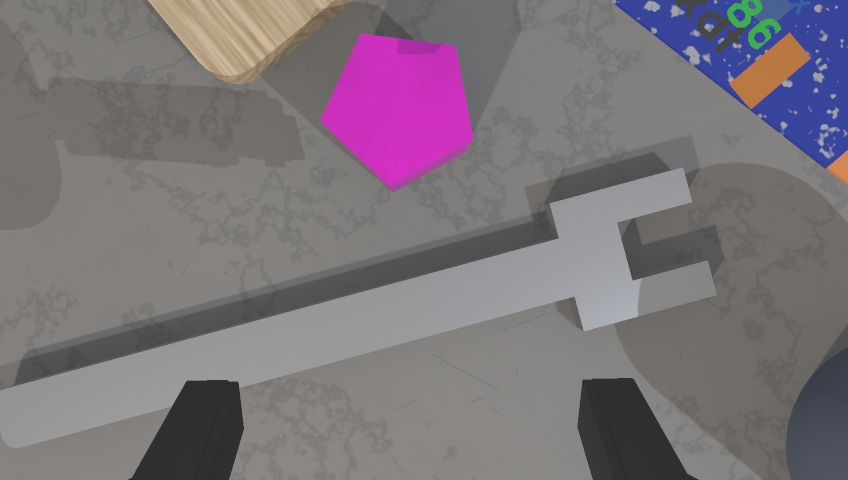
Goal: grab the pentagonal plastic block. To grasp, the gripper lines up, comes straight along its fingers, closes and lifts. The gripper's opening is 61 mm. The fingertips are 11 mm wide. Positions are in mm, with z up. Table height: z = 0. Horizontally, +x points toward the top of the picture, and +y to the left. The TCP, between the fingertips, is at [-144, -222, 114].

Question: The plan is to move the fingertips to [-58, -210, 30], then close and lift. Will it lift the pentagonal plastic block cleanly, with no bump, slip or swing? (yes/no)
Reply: yes
